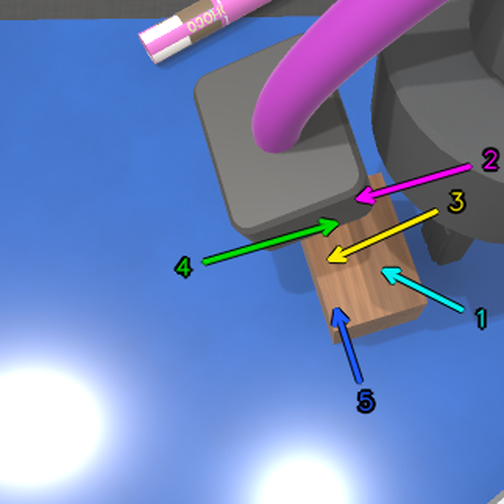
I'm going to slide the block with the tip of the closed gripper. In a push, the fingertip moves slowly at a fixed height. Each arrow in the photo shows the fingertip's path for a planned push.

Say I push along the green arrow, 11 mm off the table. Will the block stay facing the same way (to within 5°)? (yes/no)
no
